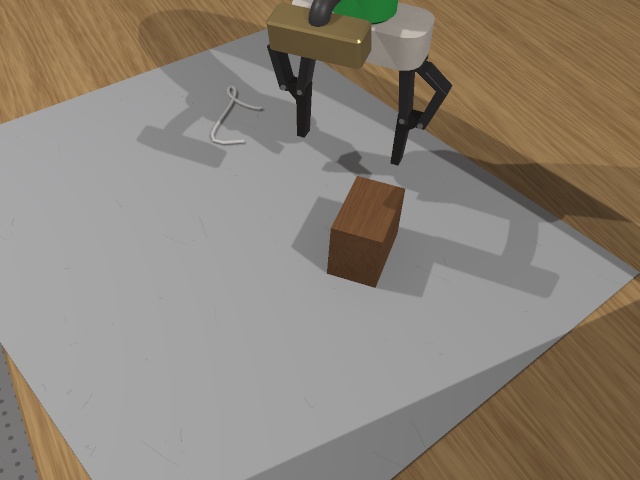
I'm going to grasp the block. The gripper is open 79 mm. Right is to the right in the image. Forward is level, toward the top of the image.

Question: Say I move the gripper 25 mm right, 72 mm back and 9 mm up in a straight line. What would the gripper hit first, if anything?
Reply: Nothing
